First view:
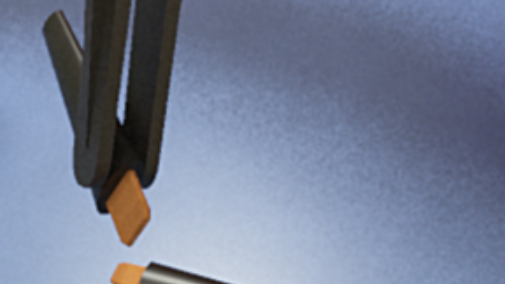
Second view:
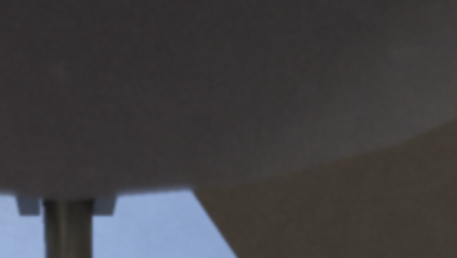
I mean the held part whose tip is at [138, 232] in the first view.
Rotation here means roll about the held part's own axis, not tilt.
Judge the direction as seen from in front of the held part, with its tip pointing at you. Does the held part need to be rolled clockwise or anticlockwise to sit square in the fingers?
Anticlockwise
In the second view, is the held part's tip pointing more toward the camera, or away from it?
Away
